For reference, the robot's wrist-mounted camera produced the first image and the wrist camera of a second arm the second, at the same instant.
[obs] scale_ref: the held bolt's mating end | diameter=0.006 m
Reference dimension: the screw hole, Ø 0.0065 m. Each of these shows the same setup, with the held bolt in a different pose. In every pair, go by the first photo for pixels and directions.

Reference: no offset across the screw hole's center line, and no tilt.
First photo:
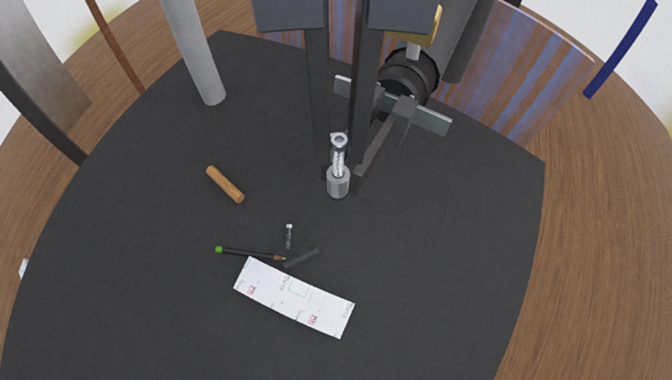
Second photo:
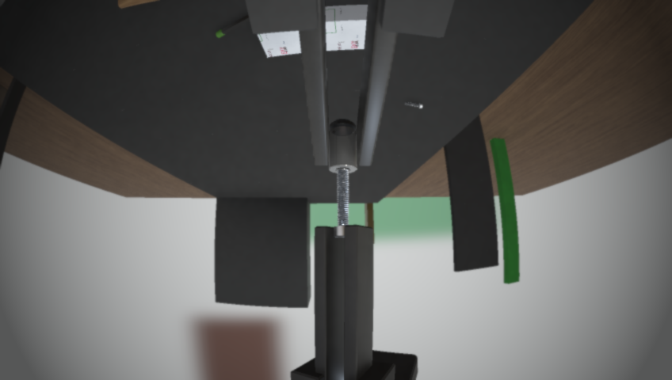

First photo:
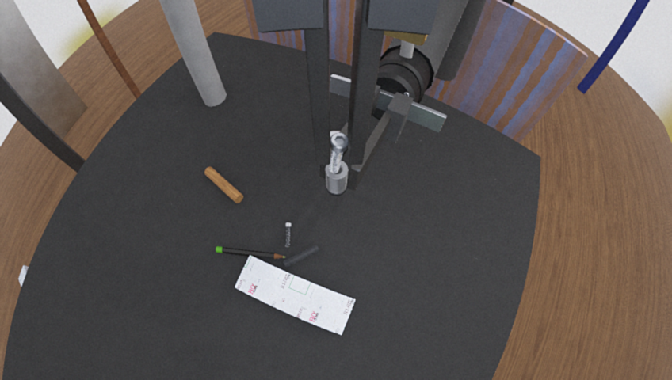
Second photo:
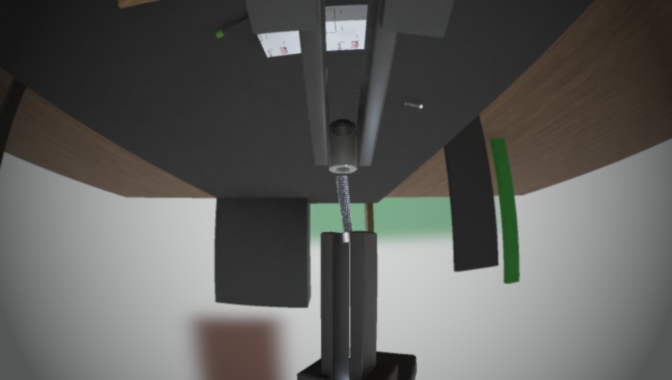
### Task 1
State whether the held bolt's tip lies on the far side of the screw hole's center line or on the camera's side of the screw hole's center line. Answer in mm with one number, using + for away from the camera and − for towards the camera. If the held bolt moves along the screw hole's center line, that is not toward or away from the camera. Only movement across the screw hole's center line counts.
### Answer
-1.9
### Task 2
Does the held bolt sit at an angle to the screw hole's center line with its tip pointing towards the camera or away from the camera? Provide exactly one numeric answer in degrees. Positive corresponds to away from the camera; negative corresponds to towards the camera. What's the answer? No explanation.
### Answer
5

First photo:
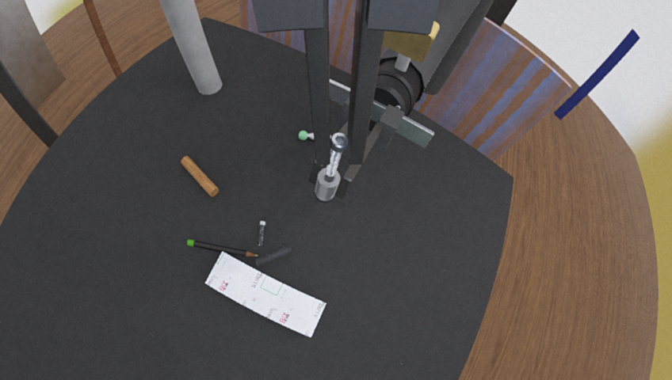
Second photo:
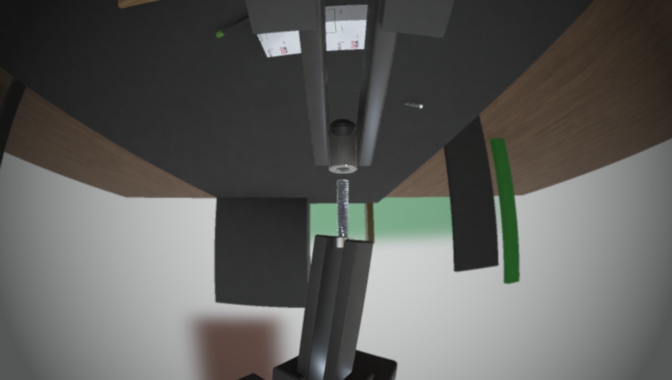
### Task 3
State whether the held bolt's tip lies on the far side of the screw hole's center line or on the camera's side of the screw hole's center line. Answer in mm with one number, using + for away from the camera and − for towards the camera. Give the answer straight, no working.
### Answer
0.0
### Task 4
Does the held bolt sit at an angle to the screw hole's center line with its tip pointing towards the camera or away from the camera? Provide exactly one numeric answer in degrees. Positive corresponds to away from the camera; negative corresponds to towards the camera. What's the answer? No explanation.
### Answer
0

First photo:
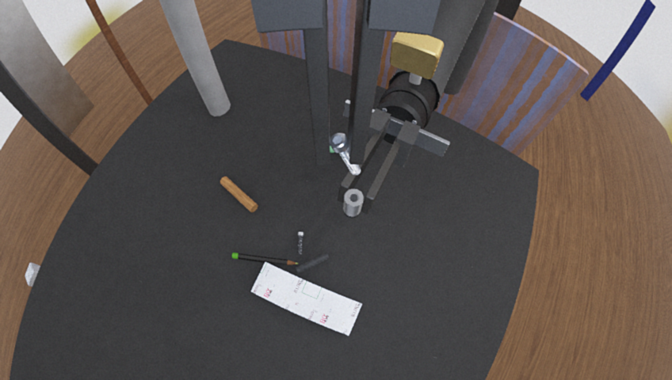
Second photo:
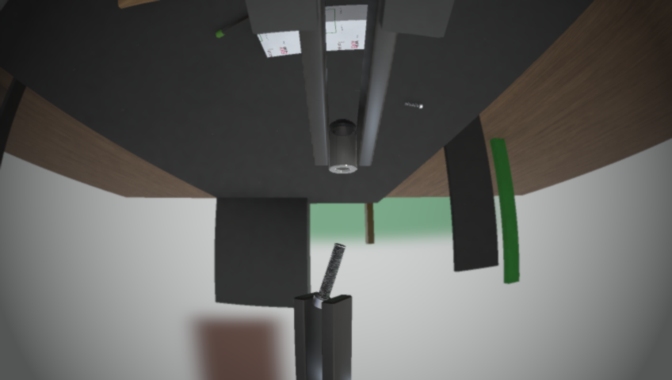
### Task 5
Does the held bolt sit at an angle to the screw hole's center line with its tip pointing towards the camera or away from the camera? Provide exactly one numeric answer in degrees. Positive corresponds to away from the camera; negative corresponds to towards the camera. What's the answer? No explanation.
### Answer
5

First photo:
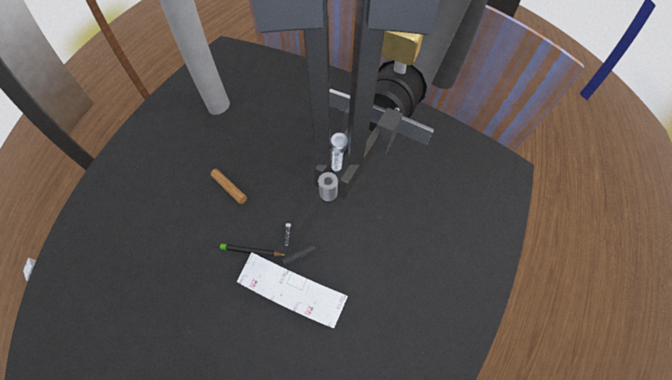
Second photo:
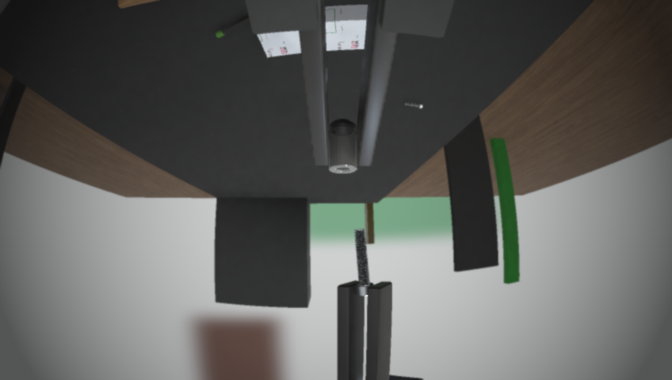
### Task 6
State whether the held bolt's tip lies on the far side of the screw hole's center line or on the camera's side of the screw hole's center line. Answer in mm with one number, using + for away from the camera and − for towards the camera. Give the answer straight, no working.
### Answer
-6.7
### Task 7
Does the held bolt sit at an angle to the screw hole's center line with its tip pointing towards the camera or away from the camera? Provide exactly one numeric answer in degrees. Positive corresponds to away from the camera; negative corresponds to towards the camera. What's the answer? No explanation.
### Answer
8
